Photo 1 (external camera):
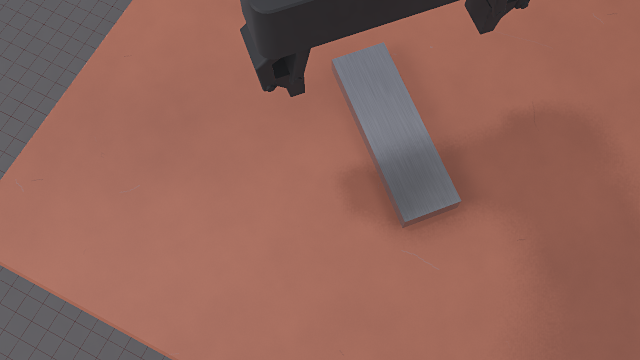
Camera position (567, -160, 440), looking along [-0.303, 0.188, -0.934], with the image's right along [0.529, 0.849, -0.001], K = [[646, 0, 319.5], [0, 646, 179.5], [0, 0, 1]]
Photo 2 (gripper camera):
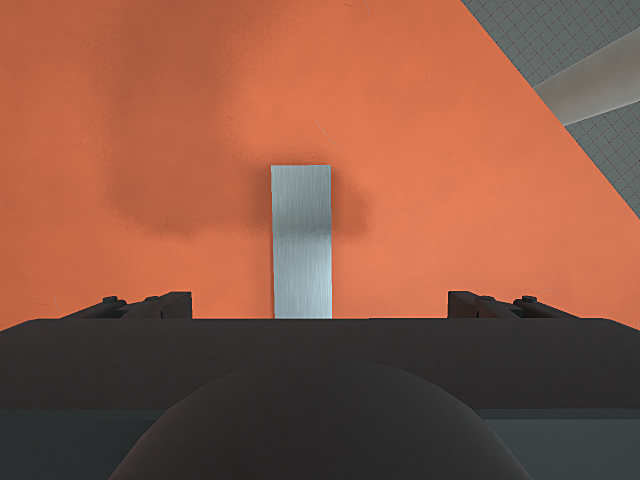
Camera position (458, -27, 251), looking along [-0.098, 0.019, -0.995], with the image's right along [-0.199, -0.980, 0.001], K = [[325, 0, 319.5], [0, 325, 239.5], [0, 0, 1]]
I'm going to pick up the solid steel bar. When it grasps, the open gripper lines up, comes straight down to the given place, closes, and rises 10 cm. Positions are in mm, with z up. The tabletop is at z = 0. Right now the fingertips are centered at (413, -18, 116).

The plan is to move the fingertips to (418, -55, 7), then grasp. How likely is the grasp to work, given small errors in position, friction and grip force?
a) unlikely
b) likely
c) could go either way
a

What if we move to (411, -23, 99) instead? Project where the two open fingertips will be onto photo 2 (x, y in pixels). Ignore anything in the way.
(217, 306) and (444, 306)

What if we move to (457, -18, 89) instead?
(192, 214) and (411, 214)
